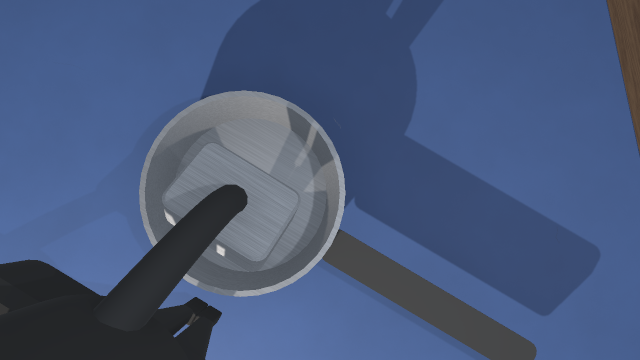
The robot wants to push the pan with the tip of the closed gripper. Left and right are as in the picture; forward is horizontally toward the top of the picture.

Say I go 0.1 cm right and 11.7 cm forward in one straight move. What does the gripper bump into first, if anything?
The pan
